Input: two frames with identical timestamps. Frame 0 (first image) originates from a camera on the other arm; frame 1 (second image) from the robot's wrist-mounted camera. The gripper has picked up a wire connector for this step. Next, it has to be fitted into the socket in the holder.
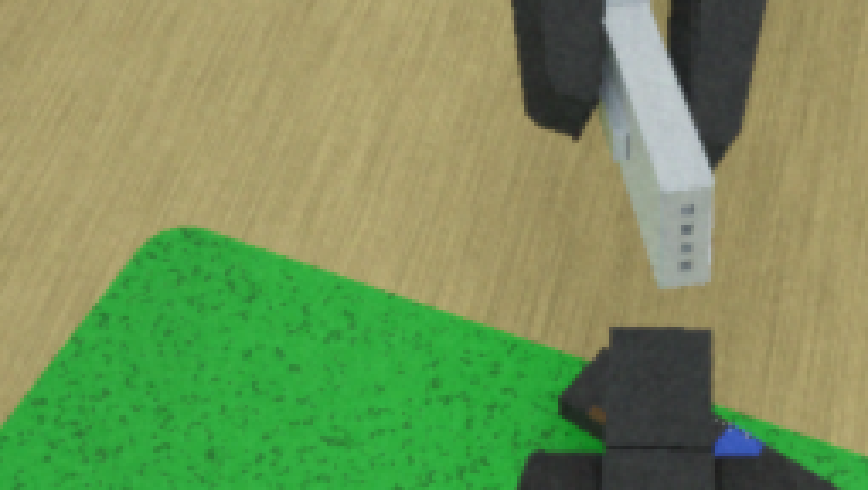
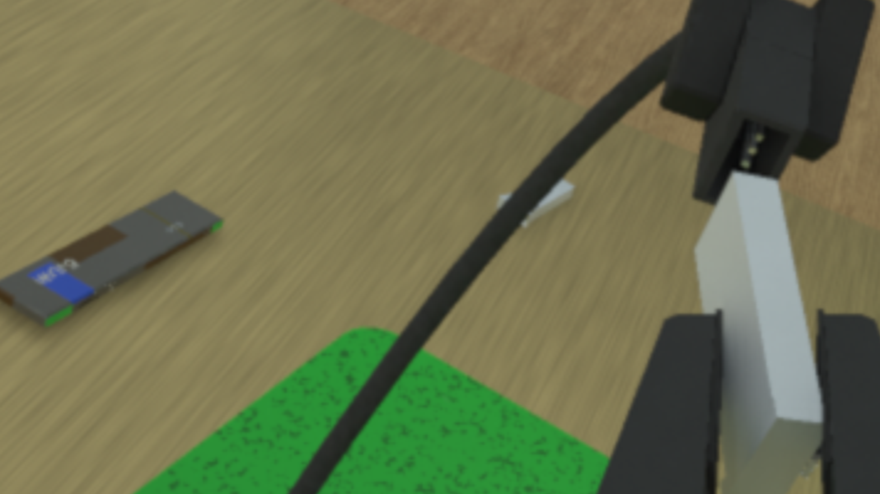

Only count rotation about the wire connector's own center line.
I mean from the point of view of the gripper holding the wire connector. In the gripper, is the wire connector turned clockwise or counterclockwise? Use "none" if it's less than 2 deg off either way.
Clockwise
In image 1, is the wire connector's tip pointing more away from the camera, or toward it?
Toward
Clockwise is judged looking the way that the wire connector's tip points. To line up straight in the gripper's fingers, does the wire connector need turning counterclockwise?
Yes
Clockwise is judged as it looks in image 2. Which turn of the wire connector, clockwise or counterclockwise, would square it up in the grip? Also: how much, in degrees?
21.8 deg counterclockwise
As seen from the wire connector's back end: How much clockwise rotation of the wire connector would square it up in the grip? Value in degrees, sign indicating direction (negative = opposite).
-21.8
